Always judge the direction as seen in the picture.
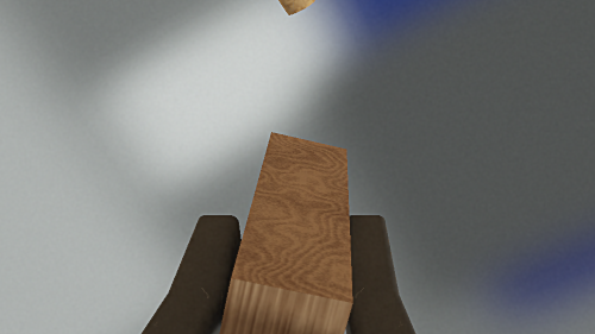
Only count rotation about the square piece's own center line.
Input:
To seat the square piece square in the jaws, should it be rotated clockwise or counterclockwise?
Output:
counterclockwise
